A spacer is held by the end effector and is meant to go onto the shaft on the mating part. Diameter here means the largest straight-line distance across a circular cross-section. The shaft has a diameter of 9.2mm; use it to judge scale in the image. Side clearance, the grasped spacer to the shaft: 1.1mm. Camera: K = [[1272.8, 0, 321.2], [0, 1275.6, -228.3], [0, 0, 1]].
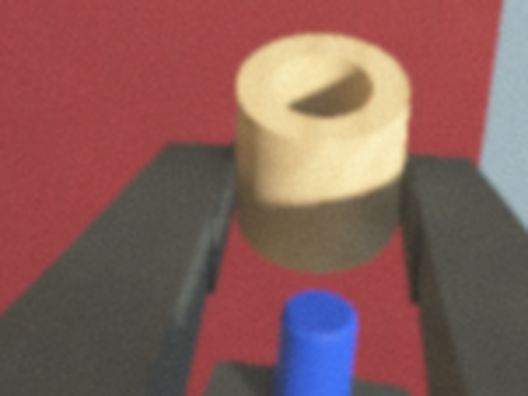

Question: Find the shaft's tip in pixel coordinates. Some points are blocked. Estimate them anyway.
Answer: (319, 311)

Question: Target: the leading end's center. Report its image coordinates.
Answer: (316, 212)

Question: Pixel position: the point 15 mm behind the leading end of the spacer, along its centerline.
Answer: (321, 109)

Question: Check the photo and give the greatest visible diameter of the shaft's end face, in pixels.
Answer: 65 px

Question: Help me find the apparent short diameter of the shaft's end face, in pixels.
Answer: 42 px

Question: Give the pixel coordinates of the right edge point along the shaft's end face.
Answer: (351, 315)

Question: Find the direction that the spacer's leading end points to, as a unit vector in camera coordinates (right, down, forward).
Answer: [-0.04, 0.92, 0.40]

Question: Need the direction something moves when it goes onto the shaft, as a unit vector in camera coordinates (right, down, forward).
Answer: [-0.10, 0.96, 0.25]

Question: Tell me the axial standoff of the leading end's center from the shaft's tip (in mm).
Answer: 13.2 mm

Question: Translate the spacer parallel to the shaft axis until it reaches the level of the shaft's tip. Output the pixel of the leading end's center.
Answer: (306, 309)

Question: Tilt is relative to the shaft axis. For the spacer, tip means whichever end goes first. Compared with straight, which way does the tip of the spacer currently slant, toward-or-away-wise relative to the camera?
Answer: Away from the camera

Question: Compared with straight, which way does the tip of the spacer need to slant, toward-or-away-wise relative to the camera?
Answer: Toward the camera

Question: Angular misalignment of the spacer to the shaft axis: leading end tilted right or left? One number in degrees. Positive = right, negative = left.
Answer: 3

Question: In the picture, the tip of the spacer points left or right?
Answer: right
